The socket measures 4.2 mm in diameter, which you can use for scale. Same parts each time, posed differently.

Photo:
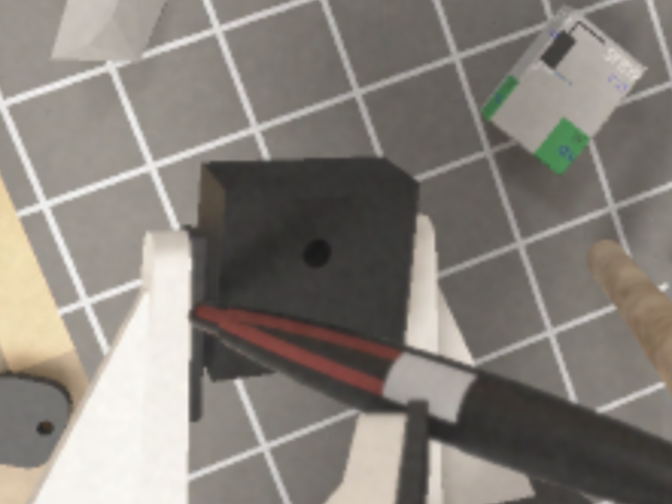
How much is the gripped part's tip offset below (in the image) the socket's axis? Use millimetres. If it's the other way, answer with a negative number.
4.4
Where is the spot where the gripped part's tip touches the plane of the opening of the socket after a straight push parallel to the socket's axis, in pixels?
[196, 308]

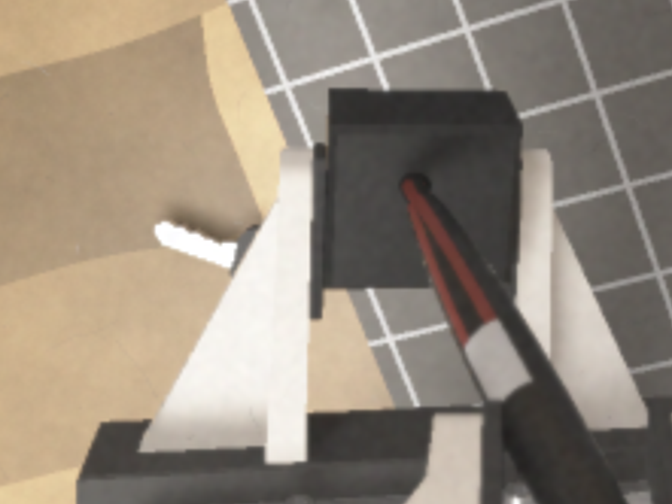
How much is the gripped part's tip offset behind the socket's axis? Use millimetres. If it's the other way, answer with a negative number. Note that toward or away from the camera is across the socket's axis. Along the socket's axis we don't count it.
-1.9
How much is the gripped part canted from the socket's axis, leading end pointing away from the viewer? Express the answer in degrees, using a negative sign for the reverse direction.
-12
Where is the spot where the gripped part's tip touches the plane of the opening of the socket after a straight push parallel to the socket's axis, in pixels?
[408, 175]

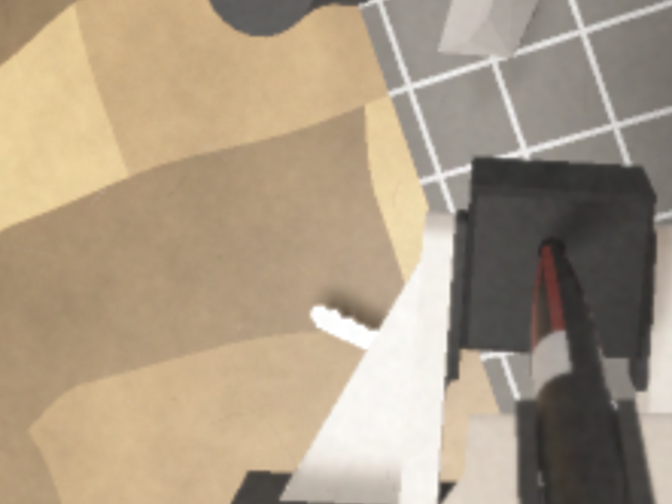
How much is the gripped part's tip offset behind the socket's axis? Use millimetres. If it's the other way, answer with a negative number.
0.0
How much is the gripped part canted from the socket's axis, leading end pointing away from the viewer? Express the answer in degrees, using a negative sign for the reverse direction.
0
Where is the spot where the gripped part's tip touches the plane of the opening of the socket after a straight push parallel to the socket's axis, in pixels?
[552, 250]

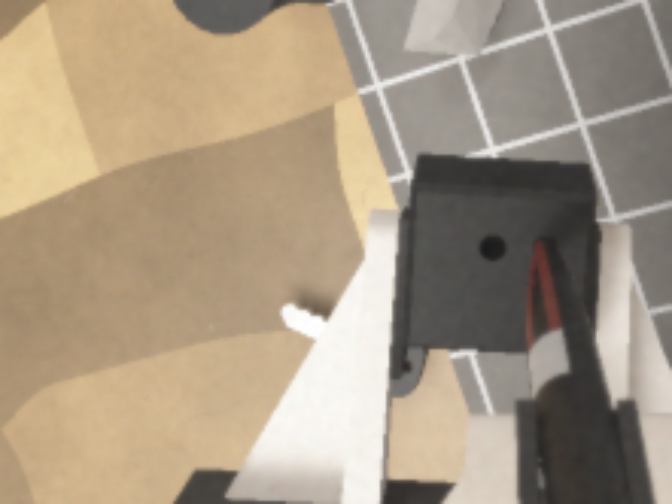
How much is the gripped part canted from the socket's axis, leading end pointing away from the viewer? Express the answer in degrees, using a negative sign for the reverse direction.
-1
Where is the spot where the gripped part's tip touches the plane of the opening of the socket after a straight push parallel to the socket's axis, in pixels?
[544, 246]

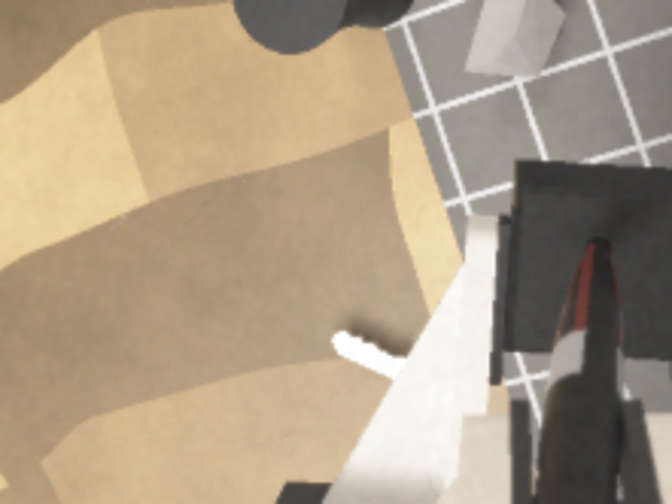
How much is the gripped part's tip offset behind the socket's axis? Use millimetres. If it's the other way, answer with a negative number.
-0.1
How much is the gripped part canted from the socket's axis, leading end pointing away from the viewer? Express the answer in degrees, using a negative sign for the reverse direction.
-1
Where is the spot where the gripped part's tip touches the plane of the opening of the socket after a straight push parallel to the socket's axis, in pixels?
[597, 249]
